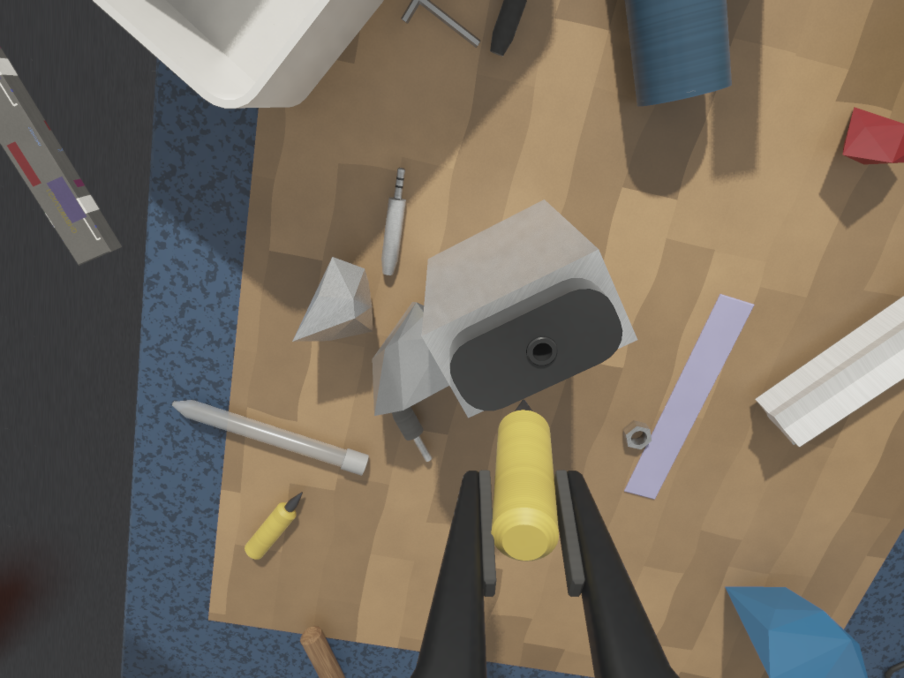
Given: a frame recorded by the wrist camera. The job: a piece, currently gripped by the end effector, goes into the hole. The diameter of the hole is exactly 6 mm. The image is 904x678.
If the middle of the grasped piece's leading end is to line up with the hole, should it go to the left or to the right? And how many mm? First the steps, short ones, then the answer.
Leading end at (523, 400), hole at (542, 352)
Gap along the axis ≈ 31.9 mm
Pushed straight in, it lands at (510, 352)
Its miss has a component of 30.7 px to the left
Scale that way ≈ 3.33 px/mm
Offset = 30.7 / 3.33 = 9.2 mm
Final answer: right, 9.2 mm

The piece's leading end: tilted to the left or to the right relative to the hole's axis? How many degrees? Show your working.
Leading end at (523, 400)
50 mm back along its center line: (524, 535)
If it were straight, that would be at (559, 530)
The difference has a component of 34.8 px to the left
At about 5.66 px/mm, that's 34.8 / 5.66 = 6.1 mm
Its rear end leans asin(6.1 / 50) = 7° that way, so its leading end points to the right
Final answer: right, 7°

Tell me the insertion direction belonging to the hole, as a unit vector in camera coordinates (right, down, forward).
[-0.02, -0.36, 0.93]

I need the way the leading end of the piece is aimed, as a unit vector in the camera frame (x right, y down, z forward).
[0.10, -0.38, 0.92]
